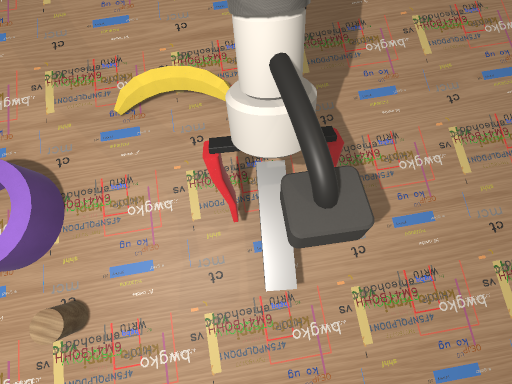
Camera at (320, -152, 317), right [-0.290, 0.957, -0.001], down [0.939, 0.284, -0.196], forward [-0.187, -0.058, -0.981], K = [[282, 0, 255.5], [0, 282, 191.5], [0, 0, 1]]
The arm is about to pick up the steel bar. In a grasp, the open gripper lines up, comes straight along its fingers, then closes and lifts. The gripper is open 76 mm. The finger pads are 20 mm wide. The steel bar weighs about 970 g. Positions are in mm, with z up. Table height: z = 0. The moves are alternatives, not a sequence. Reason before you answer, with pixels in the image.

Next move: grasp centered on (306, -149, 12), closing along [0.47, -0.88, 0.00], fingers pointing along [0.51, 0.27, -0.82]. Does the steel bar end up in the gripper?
Open fingertips: (228, 243) and (297, 229)
Their height above the table: 12 mm
Way in: clear.
The fingers overlap it by 31 mm from their tips.
Width at the pads: 30 mm
Once gripped, the pads press on it head-on.
Weight: about 970 g
Center of mass: (274, 224)
The pads can hold that.
Answer: Yes.

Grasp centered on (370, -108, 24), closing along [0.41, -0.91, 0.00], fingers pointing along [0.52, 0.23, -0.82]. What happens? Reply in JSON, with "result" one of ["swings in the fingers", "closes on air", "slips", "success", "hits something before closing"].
Open fingertips: (246, 316) and (323, 306)
Their height above the table: 24 mm
Way in: clear.
Between the pads: nothing. They close 3 mm to the side of it.
Answer: {"result": "closes on air"}
